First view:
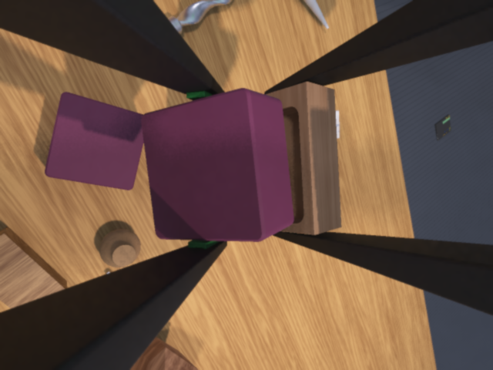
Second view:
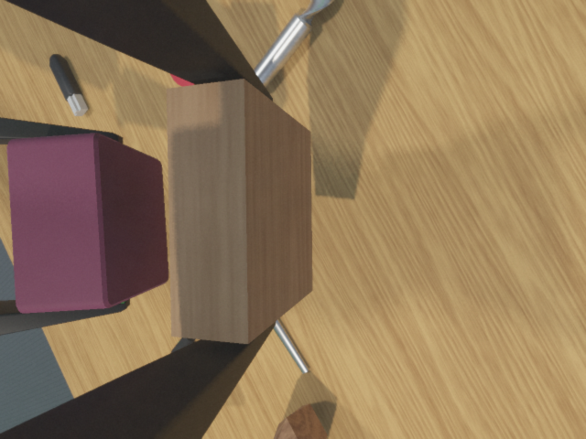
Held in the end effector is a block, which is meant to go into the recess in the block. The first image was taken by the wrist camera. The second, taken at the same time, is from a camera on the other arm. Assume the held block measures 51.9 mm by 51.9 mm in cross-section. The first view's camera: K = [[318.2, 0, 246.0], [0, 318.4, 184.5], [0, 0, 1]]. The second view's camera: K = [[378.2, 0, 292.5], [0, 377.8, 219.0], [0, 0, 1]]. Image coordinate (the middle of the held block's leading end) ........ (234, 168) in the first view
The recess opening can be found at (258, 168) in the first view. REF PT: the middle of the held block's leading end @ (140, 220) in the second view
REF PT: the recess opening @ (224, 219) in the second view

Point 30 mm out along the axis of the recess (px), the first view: (213, 169)
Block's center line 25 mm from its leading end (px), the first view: (199, 171)
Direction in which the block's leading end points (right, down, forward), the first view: [0.50, -0.10, 0.86]
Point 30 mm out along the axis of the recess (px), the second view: (154, 219)
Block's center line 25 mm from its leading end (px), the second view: (71, 225)
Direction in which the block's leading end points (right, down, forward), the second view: [1.00, -0.07, -0.03]
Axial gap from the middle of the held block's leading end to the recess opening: 27.1 mm
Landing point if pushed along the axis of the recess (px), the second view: (207, 220)
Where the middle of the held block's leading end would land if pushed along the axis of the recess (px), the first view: (275, 167)
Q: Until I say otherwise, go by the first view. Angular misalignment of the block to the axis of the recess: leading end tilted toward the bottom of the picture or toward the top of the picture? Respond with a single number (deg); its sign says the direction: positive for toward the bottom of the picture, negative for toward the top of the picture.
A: -2
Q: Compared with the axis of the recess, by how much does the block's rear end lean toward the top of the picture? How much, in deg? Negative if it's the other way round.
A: -2
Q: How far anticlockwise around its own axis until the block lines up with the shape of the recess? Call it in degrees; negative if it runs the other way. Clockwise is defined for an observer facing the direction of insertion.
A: -1
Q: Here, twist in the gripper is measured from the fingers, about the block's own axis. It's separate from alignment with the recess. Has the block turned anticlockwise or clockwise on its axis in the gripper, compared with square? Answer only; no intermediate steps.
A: Anticlockwise
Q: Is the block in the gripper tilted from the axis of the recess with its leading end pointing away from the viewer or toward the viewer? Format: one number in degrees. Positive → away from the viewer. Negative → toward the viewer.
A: 16
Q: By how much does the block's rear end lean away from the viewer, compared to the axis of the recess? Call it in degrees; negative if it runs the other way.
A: -16
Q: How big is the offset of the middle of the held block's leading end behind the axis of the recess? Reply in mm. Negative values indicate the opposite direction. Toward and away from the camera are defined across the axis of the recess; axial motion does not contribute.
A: -11.7
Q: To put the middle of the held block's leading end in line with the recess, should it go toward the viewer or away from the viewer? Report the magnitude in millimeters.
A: Away, 11.7 mm
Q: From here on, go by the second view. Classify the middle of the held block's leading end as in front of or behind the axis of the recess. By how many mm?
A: In front, 11.7 mm
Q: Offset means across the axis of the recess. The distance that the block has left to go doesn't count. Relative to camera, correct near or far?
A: Far
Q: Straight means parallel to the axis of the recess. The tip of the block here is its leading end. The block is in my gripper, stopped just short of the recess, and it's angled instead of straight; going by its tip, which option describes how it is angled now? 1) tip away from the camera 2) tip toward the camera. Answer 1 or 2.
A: 1
